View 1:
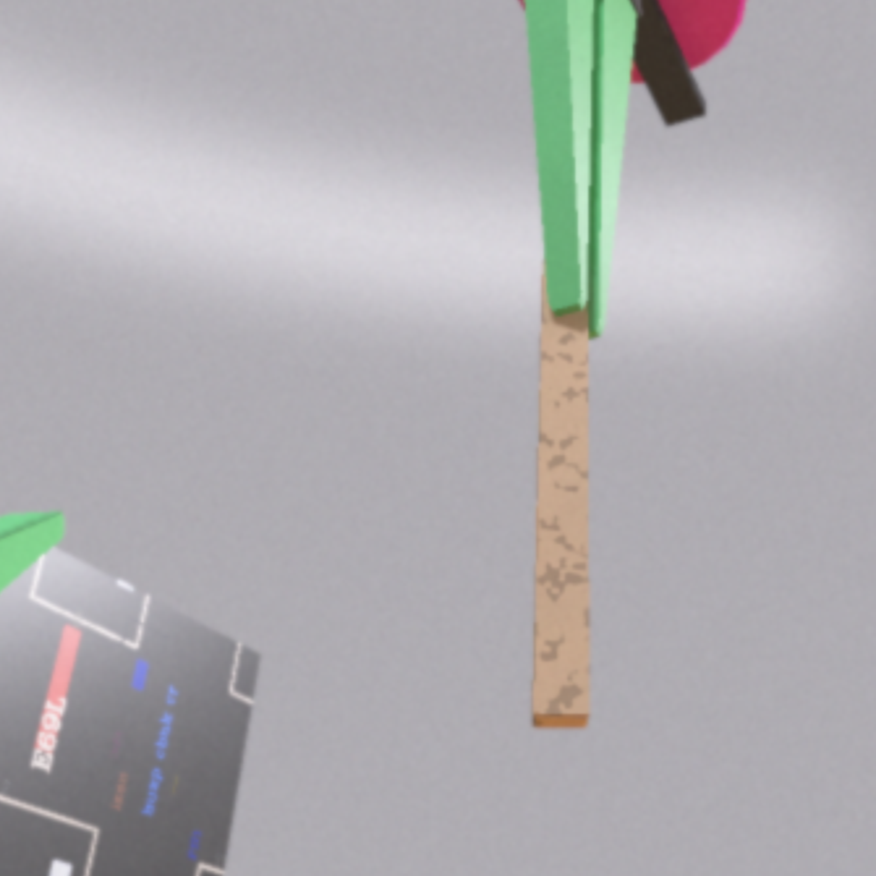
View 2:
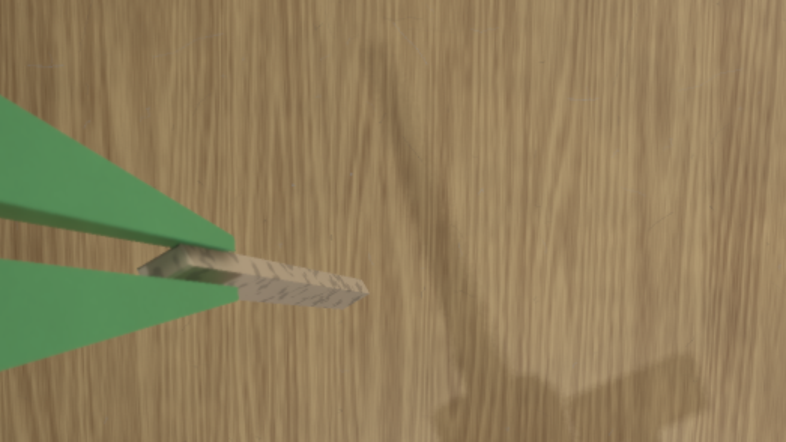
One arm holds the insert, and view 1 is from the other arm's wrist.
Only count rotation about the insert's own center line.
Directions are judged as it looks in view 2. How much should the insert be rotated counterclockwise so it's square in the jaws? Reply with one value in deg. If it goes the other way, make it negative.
-27

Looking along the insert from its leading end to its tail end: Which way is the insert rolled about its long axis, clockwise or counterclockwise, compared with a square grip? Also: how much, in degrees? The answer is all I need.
clockwise, 27 deg

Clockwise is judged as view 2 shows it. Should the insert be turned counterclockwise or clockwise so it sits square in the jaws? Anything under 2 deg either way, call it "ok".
clockwise

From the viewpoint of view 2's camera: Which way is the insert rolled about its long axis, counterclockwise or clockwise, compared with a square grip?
counterclockwise
